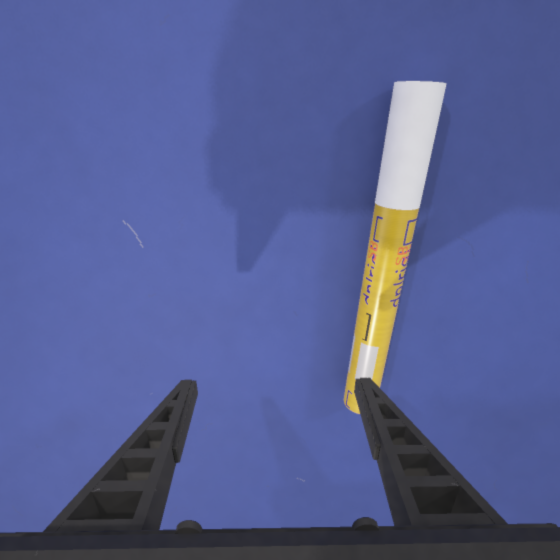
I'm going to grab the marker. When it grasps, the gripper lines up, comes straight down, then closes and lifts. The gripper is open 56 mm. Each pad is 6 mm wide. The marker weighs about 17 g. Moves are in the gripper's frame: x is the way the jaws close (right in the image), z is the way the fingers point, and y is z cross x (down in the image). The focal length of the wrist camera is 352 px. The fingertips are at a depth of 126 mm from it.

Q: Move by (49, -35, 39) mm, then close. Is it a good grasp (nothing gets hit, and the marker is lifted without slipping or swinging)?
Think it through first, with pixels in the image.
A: Open fingertips: (326, 254) and (460, 253)
Their height above the table: 4 mm
Way in: clear.
The fingers overlap it by 12 mm from their tips.
Width at the pads: 16 mm
Once gripped, the pads press on it head-on.
Weight: about 17 g
Center of mass: (383, 275), 8 mm horizontally from the middle of where it's gripped
The pads can hold that.
Answer: Yes
